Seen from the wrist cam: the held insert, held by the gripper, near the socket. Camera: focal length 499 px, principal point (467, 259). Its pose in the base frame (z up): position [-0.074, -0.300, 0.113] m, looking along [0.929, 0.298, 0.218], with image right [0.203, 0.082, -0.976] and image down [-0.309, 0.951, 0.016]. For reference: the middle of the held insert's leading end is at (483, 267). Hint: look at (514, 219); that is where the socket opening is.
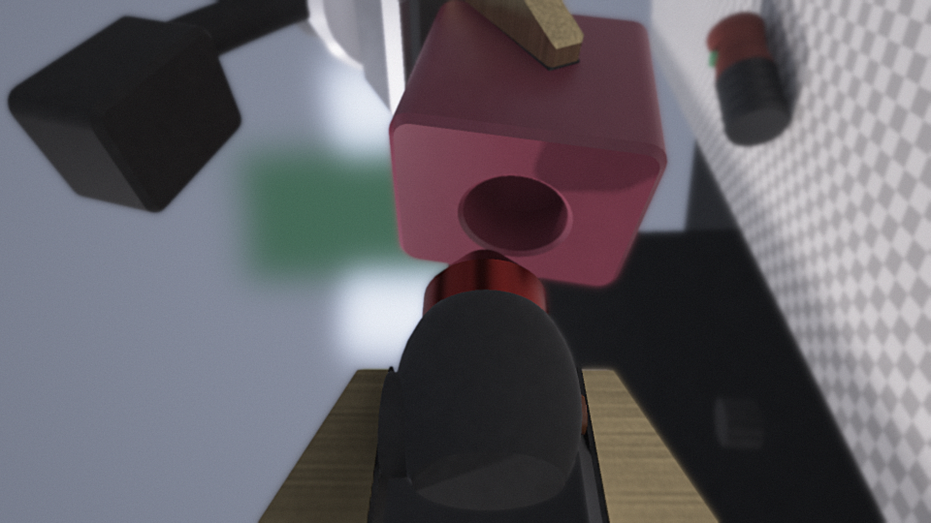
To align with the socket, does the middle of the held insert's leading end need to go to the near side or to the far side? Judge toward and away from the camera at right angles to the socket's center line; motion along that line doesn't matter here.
Far side

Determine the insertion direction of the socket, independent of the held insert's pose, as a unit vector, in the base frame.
[0.85, -0.52, -0.03]

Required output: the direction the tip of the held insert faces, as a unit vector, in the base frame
[0.87, -0.47, 0.13]

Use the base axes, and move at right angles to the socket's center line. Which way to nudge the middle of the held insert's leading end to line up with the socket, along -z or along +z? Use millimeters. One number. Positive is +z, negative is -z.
-4

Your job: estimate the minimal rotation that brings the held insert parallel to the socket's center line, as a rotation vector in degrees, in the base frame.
[5, 8, -3]

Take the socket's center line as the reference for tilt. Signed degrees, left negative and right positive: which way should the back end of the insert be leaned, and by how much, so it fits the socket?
-8°

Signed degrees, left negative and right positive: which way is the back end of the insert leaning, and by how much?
+8°

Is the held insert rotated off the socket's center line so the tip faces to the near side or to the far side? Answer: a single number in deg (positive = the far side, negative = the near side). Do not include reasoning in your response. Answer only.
5

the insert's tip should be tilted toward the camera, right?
yes
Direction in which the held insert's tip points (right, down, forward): [0.01, -0.71, 0.70]
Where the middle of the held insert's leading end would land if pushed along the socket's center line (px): (494, 209)
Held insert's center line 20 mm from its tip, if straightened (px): (467, 358)
